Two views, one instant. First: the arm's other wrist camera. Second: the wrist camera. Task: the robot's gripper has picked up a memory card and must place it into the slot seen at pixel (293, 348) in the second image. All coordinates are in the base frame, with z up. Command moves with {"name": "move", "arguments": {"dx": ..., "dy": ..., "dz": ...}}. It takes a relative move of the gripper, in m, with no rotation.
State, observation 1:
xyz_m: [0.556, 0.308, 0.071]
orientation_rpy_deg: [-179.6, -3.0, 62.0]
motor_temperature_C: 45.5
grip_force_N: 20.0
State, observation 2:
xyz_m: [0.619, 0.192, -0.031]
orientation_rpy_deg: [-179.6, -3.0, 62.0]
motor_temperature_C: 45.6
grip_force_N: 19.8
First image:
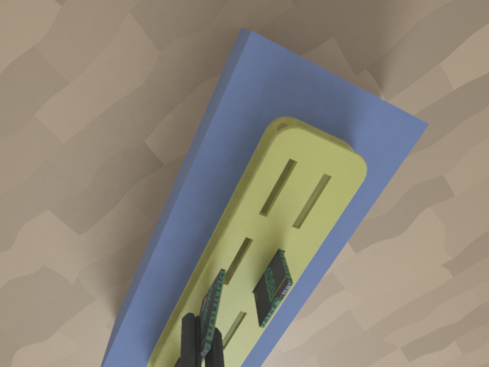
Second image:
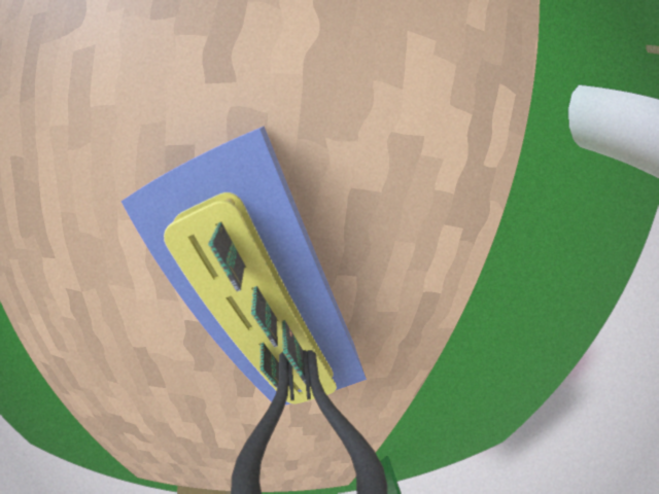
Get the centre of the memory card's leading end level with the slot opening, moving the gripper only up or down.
{"name": "move", "arguments": {"dx": 0.000, "dy": 0.000, "dz": -0.003}}
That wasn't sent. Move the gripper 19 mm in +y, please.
{"name": "move", "arguments": {"dx": 0.000, "dy": 0.019, "dz": 0.000}}
